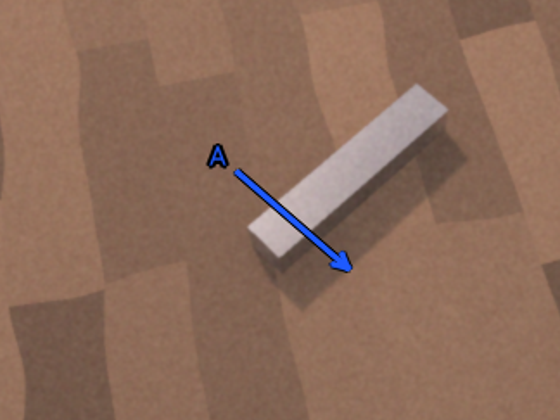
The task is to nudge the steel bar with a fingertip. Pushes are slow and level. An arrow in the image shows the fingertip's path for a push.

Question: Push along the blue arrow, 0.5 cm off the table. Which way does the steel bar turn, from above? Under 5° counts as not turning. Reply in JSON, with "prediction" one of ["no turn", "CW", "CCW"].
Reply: {"prediction": "CCW"}
